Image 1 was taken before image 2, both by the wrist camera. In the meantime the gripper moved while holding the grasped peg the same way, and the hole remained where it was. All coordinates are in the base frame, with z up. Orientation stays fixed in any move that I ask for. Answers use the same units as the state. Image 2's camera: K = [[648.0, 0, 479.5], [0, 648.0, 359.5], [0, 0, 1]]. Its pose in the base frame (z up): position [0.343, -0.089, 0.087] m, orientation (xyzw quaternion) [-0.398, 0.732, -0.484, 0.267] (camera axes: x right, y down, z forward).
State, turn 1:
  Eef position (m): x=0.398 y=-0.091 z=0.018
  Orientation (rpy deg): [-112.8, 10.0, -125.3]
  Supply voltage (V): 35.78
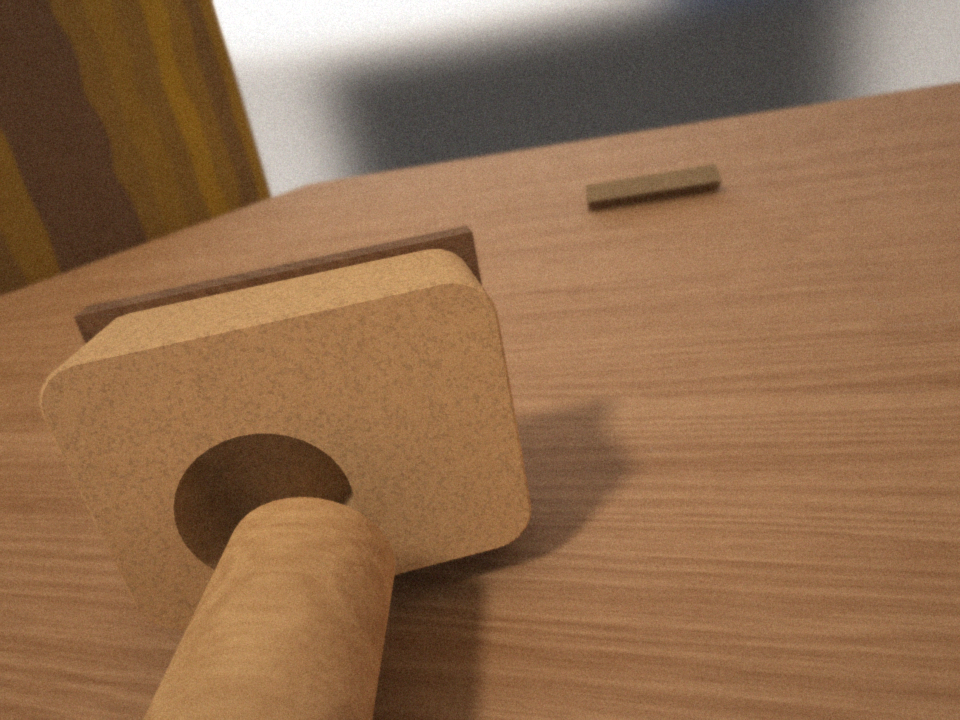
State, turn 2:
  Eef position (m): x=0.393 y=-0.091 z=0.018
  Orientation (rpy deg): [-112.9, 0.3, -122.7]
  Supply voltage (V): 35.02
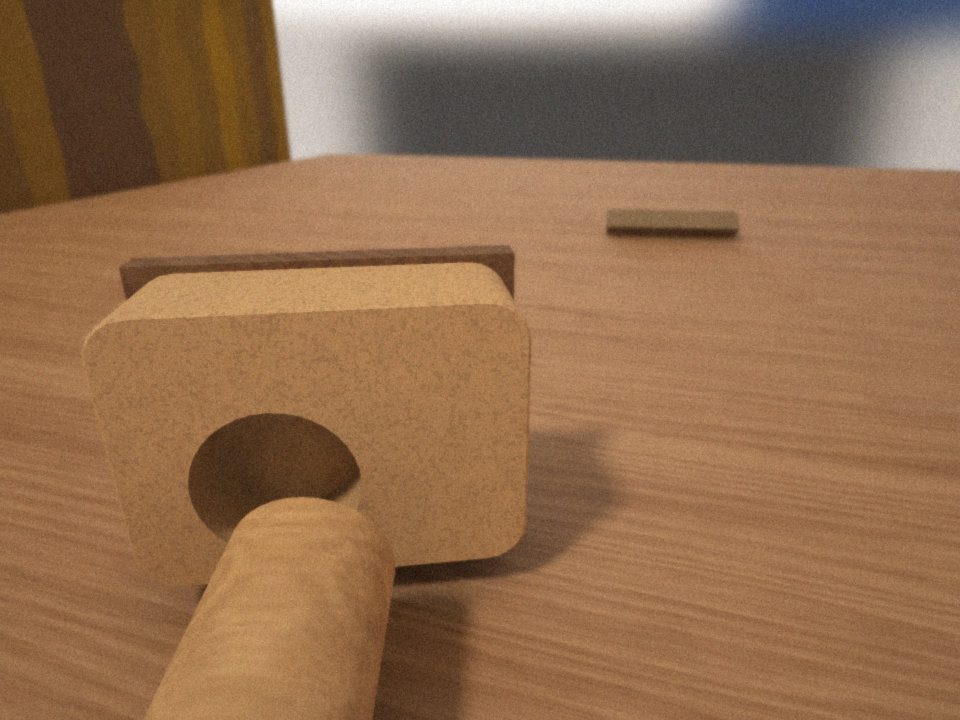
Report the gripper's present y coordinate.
-0.091
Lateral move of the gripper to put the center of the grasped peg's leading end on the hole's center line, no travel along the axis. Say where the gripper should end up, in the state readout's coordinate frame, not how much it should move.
x=0.396 y=-0.085 z=0.023
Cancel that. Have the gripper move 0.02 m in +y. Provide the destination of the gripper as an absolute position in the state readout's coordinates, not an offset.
x=0.393 y=-0.071 z=0.018
